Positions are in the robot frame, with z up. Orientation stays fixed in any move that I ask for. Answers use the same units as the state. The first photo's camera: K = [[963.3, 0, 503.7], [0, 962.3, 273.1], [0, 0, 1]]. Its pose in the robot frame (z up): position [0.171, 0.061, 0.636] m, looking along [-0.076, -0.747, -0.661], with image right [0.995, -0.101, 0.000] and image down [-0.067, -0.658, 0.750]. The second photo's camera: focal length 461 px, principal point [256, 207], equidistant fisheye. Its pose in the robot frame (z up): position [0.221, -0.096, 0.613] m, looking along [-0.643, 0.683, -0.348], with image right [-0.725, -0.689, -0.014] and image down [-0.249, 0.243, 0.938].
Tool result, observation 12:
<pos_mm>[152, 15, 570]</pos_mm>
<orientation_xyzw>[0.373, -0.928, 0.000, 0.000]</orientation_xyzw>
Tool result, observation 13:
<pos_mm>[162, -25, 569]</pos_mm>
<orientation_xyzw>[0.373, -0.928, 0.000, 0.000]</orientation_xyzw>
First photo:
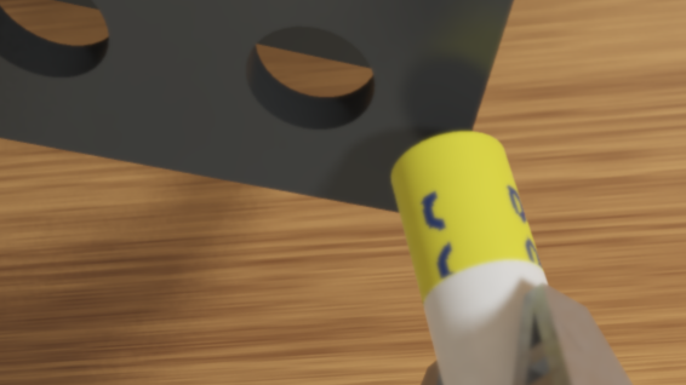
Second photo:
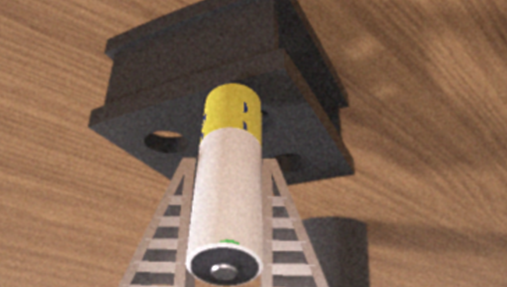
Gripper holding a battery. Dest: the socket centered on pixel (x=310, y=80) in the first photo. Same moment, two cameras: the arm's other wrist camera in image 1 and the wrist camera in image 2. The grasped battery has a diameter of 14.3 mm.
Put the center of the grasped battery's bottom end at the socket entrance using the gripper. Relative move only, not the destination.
[-15, 10, -6]
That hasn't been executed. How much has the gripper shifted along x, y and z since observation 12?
[10, -40, -1]
